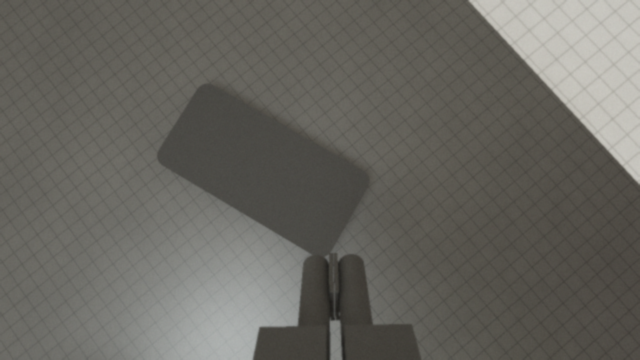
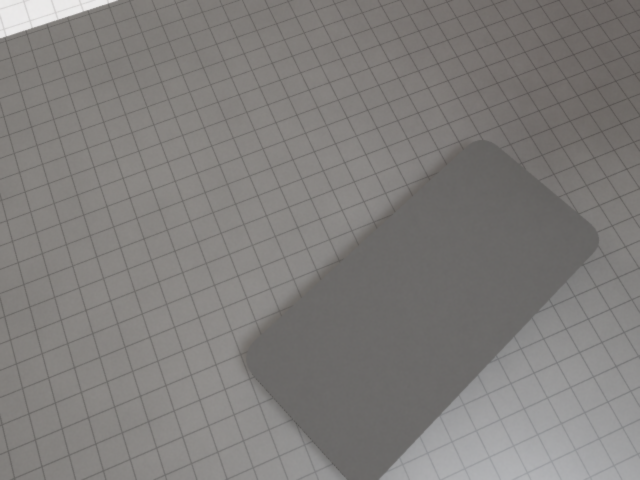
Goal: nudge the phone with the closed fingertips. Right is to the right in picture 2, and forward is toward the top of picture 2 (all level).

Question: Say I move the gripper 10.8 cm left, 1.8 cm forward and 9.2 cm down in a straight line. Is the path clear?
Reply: Yes.
